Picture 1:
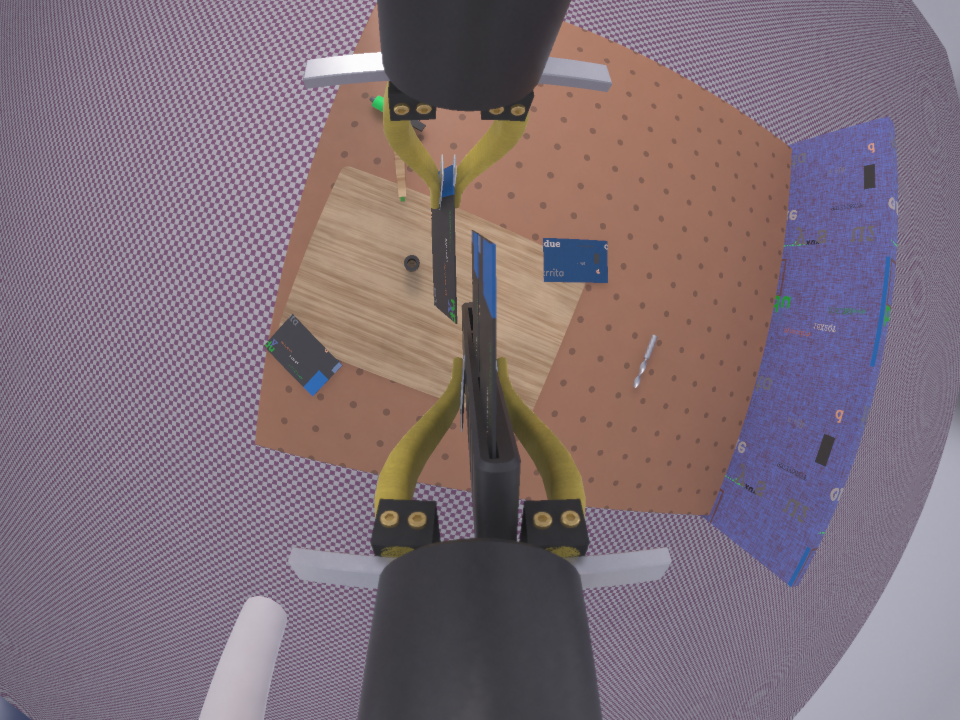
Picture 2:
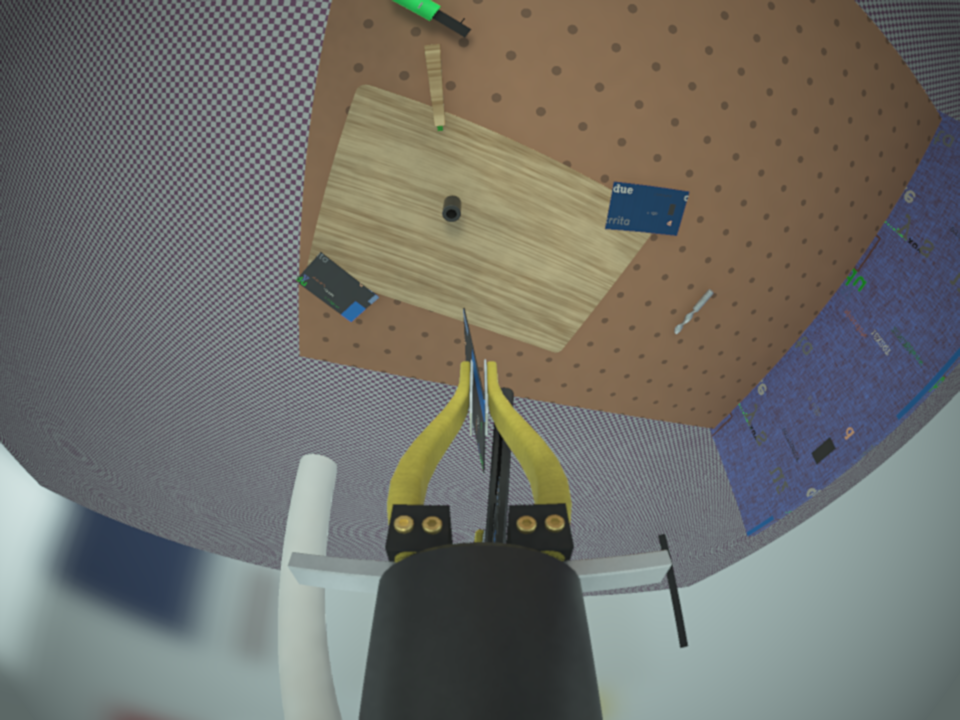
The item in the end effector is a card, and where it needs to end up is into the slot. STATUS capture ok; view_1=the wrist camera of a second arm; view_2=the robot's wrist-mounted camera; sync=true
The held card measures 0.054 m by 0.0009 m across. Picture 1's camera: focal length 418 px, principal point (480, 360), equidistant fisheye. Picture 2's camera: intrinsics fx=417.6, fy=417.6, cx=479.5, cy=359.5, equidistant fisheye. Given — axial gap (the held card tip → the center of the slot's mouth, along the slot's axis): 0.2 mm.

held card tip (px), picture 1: (444, 313)
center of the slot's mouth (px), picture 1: (471, 317)
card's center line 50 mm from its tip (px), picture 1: (442, 231)
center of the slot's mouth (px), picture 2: (499, 451)
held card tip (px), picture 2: (475, 433)
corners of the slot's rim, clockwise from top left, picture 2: (500, 411), (504, 411), (499, 495), (494, 495)
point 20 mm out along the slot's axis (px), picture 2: (501, 438)
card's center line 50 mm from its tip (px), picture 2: (474, 392)
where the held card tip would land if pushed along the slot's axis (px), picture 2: (475, 433)
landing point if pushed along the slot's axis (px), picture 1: (444, 314)
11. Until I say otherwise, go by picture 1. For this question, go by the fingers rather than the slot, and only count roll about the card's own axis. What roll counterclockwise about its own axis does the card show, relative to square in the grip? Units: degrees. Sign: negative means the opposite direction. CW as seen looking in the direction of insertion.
10.5
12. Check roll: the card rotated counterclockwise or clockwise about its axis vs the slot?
counterclockwise
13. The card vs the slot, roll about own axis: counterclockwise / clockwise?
counterclockwise
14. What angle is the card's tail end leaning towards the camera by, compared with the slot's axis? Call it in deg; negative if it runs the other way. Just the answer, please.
0.0
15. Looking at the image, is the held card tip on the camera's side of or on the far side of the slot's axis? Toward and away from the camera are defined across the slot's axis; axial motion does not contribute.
far side
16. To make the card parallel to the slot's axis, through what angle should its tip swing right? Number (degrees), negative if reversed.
0.0
